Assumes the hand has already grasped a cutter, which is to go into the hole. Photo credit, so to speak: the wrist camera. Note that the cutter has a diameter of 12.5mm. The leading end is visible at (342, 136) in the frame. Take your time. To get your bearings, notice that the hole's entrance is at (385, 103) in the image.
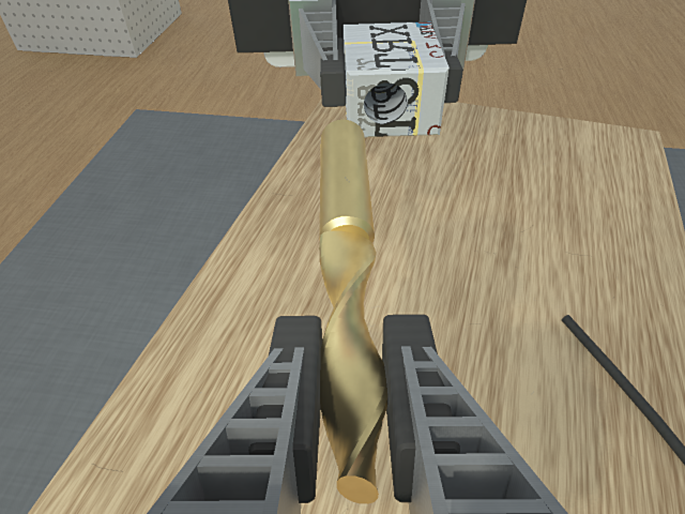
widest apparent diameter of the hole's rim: 45 px
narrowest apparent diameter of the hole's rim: 40 px
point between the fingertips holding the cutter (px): (352, 340)
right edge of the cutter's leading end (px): (359, 134)
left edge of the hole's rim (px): (363, 106)
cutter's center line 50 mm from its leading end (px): (348, 262)
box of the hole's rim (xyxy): [363, 82, 407, 123]
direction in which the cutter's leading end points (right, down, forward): [-0.02, -0.71, 0.70]
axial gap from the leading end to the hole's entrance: 17.6 mm
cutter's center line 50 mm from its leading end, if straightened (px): (348, 262)
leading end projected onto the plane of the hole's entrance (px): (341, 106)
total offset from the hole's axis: 13.8 mm
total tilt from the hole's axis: 0°
